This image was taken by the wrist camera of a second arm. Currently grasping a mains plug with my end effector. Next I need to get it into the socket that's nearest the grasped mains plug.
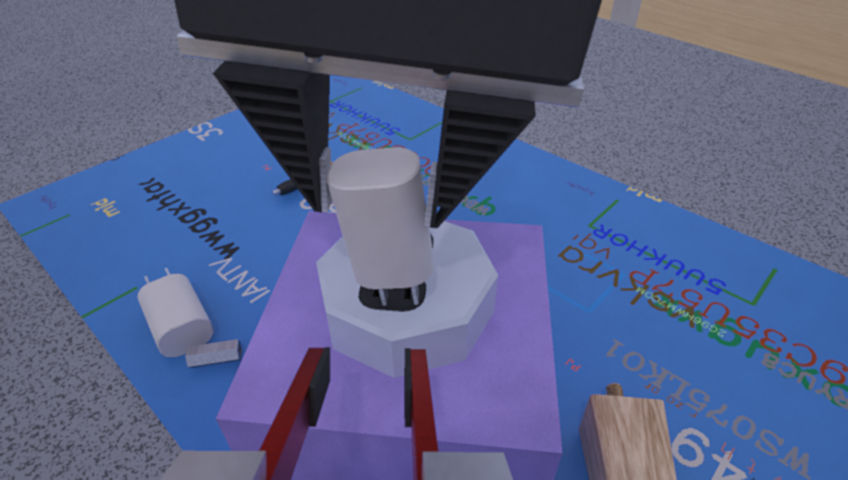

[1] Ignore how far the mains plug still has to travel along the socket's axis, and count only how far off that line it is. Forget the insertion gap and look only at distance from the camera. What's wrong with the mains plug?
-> Too close to the camera.
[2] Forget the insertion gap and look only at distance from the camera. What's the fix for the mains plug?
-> Move it away from the camera.
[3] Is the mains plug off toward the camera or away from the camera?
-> toward the camera
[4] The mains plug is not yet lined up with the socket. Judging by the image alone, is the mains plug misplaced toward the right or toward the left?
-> Toward the right
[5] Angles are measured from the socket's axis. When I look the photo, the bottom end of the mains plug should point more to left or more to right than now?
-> left
